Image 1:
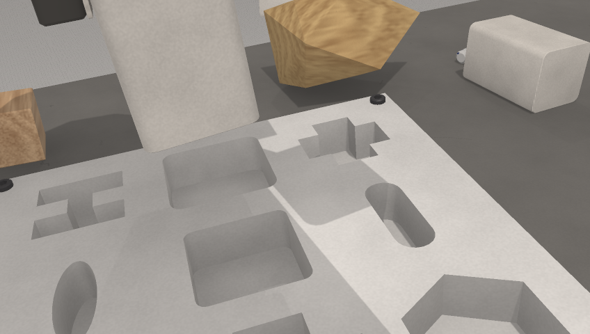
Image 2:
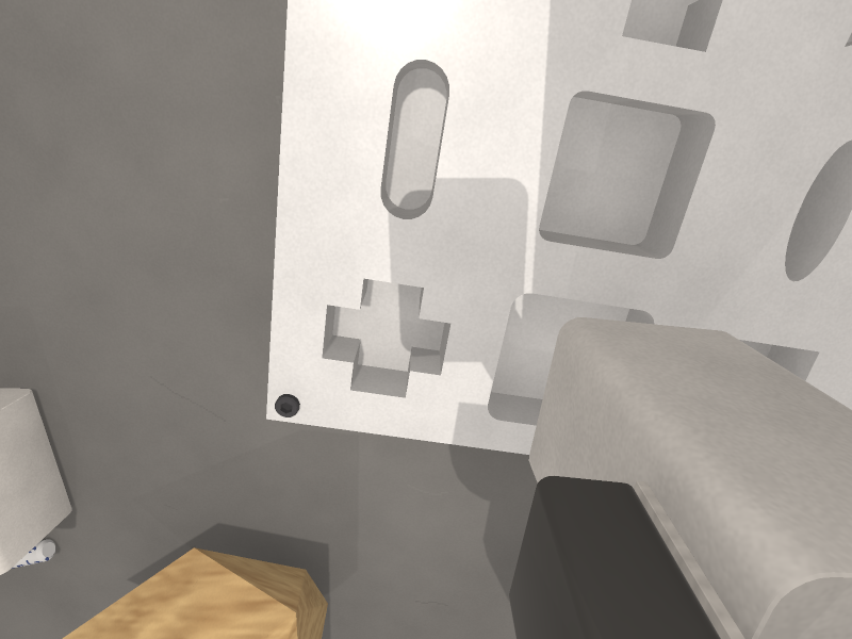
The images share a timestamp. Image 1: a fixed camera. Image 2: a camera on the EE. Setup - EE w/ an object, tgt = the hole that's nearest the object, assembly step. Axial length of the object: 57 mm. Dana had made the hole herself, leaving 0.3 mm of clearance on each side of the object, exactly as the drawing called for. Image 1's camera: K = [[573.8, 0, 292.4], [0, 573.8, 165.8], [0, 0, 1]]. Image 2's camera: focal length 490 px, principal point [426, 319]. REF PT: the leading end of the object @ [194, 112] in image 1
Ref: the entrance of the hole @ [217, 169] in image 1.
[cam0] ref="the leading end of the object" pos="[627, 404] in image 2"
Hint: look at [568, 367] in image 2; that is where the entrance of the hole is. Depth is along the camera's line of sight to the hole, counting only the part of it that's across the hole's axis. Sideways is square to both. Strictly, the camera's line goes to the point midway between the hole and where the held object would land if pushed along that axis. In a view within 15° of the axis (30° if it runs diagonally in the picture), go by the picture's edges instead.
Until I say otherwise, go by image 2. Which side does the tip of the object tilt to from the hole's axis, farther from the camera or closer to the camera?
Closer
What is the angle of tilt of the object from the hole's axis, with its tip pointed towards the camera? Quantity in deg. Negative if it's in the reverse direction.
2
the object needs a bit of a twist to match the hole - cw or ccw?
cw
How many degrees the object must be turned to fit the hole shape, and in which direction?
2° clockwise
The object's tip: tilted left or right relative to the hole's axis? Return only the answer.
Left
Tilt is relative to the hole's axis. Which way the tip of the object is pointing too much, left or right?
It points too much to the left.
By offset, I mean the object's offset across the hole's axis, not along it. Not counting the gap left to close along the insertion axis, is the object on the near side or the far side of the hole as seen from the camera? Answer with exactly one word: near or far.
near
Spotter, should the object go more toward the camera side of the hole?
No
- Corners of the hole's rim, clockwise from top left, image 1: [161, 156], [255, 134], [279, 184], [171, 211]
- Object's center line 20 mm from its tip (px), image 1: [177, 54]
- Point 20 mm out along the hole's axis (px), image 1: [206, 119]
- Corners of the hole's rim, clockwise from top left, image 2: [514, 290], [659, 313], [615, 436], [484, 418]
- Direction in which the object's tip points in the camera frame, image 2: [-0.06, -0.37, 0.93]
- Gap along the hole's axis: 26 mm
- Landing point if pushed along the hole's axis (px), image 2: [587, 350]
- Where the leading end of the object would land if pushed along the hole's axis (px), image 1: [209, 180]
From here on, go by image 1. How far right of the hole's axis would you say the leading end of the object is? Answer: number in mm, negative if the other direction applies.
-3
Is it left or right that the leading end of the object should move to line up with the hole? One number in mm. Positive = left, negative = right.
-3
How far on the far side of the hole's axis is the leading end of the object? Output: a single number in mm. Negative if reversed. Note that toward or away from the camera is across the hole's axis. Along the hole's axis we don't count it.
-6
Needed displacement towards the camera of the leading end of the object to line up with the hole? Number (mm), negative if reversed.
-6
